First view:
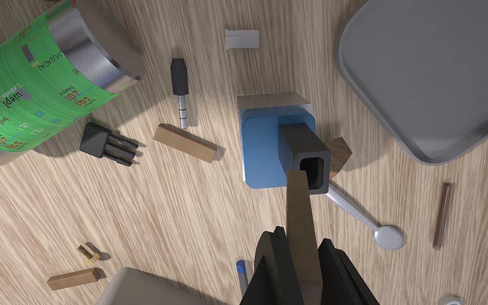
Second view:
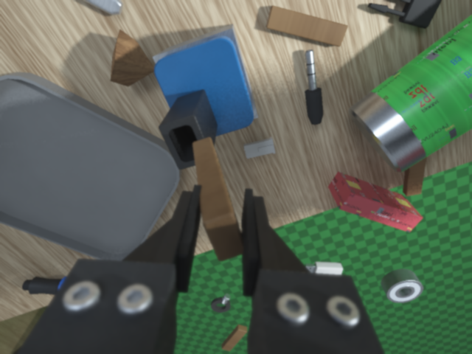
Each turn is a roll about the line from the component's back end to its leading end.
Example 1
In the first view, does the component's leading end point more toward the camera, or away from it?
away

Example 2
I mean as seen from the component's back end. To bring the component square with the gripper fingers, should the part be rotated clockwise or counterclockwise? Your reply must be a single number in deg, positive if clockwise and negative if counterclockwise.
21

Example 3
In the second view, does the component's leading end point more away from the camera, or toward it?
away

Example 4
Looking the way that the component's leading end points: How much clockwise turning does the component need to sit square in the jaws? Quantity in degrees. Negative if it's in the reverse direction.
21
